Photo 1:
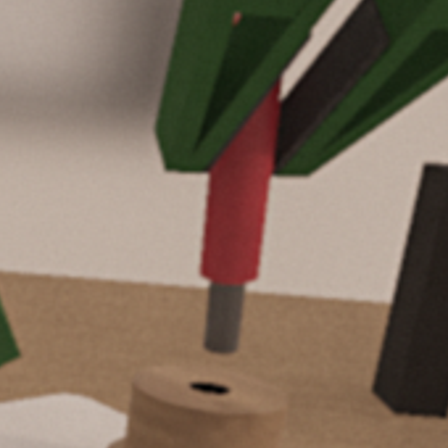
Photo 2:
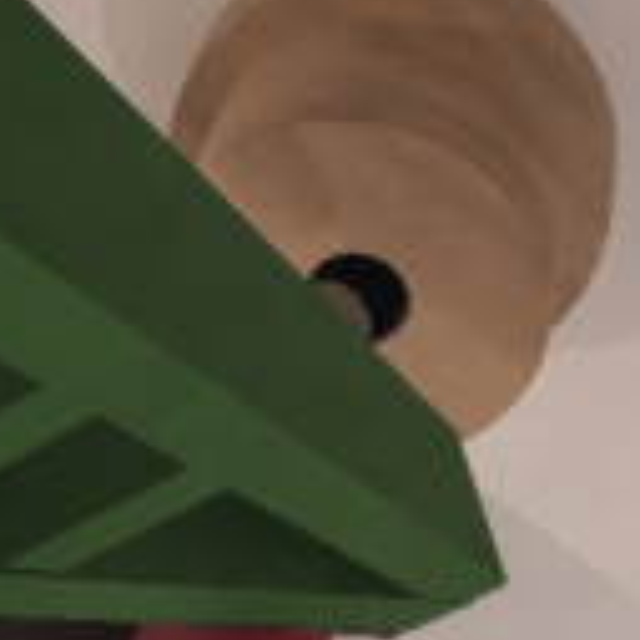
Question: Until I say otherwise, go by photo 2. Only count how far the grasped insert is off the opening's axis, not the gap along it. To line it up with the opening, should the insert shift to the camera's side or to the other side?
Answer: the other side

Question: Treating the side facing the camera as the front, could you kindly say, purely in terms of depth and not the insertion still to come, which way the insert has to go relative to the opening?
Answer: Toward the back

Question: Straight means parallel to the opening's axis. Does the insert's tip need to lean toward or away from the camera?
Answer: It needs to lean toward the camera.

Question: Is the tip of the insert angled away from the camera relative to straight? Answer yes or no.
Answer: yes

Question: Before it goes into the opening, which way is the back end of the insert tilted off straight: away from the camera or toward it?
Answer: The back end is tilted 9° toward the camera.

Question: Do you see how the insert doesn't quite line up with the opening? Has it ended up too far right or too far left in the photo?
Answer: It's ended up too far left.

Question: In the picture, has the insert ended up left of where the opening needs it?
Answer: Yes
